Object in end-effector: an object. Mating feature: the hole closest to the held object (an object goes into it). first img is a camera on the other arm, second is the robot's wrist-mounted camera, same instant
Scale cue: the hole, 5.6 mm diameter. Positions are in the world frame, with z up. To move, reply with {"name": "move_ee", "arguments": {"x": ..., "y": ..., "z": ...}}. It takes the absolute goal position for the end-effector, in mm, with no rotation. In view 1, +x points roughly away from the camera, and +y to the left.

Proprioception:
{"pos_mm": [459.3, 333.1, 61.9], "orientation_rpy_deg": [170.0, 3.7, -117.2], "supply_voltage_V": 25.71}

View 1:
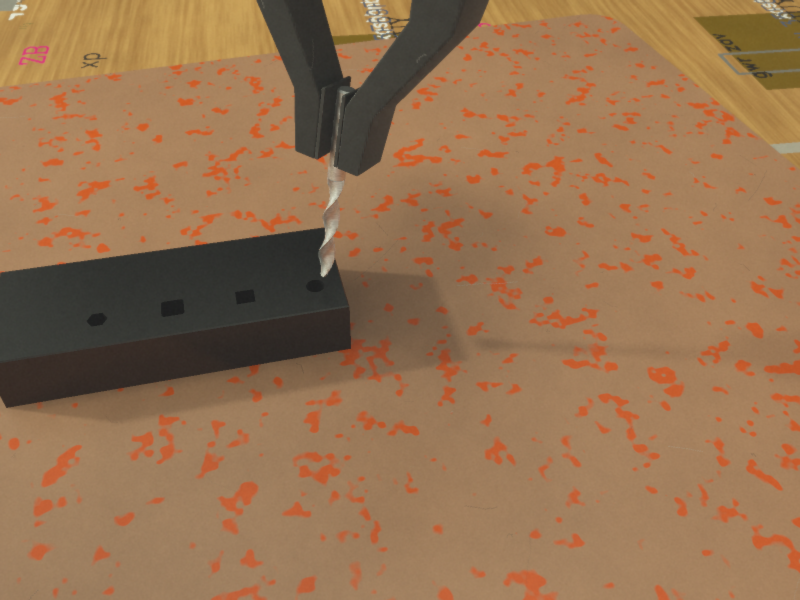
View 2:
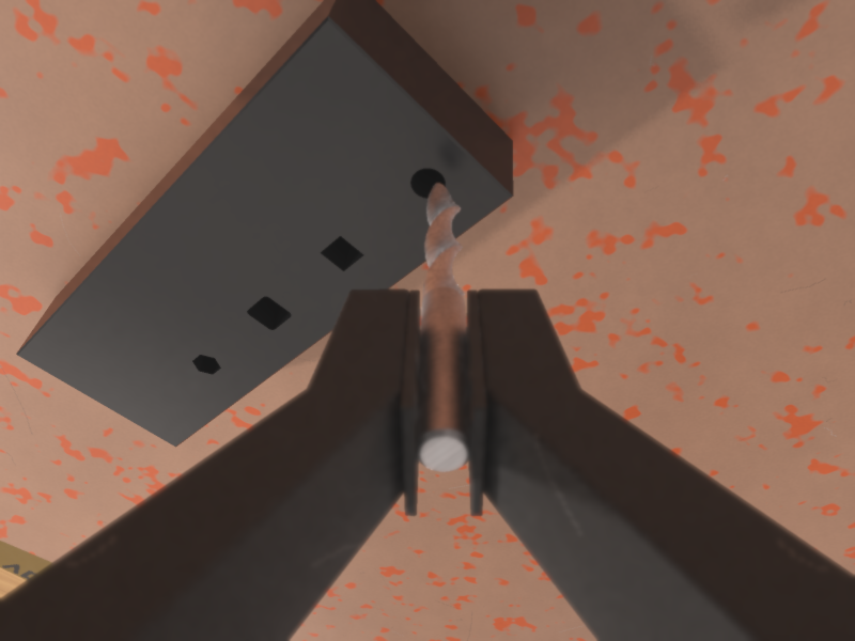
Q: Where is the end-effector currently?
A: [459.3, 333.1, 61.9]

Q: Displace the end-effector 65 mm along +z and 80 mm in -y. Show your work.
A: Now at [459.3, 333.1, 61.9]
Move by [0.0, -80.0, 65.0]
x: 459.3 + 0.0 = 459.3
y: 333.1 - 80.0 = 253.1
z: 61.9 + 65.0 = 126.9
Answer: {"name": "move_ee", "arguments": {"x": 459.3, "y": 253.1, "z": 126.9}}

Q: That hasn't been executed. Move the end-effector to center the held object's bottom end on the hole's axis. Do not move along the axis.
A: {"name": "move_ee", "arguments": {"x": 459.4, "y": 336.2, "z": 61.9}}
